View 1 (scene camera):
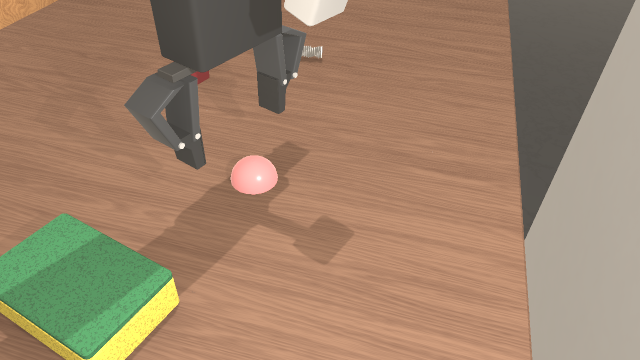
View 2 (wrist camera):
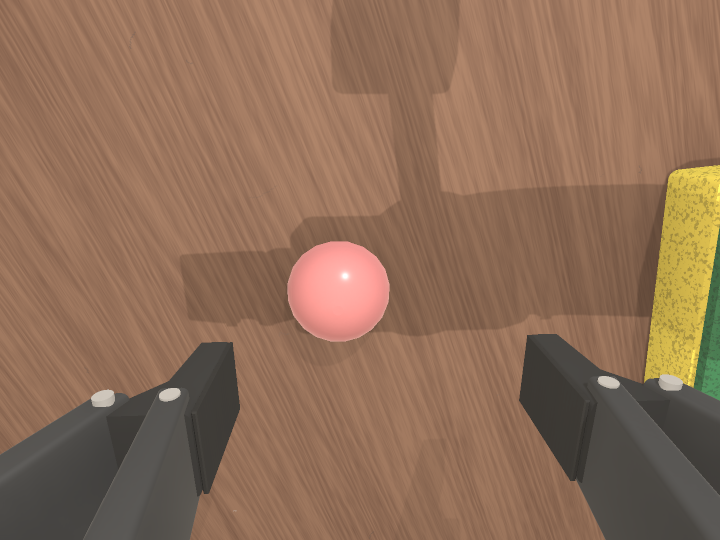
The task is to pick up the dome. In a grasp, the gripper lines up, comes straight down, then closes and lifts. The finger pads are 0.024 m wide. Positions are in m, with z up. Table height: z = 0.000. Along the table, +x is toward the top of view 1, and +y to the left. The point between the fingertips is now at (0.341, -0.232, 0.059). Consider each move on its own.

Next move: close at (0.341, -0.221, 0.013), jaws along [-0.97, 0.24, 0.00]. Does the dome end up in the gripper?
No.

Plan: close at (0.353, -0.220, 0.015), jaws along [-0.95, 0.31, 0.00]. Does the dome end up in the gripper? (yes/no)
no
